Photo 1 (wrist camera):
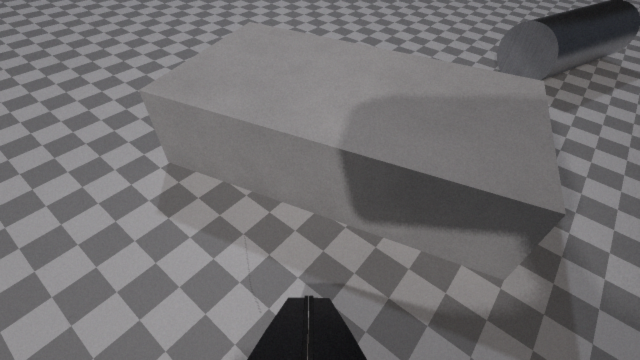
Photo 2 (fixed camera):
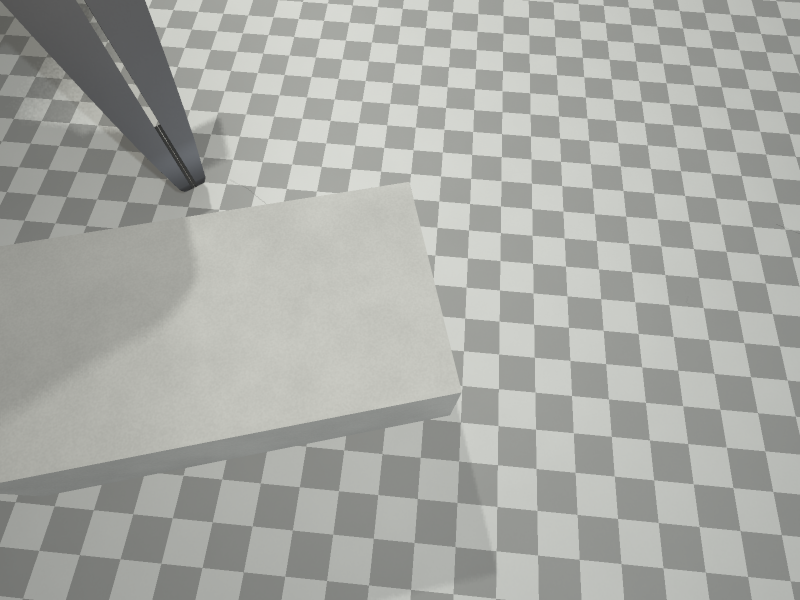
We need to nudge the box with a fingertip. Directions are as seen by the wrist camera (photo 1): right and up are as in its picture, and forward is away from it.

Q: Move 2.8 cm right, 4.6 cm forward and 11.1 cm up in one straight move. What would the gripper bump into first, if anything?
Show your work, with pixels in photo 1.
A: Path of the gripper's tip: (308, 307) to (372, 26)
Height above the table: 0.6 cm to 5.2 cm
After 4.0 cm, a finger hits the box at (348, 183).
Answer: The box
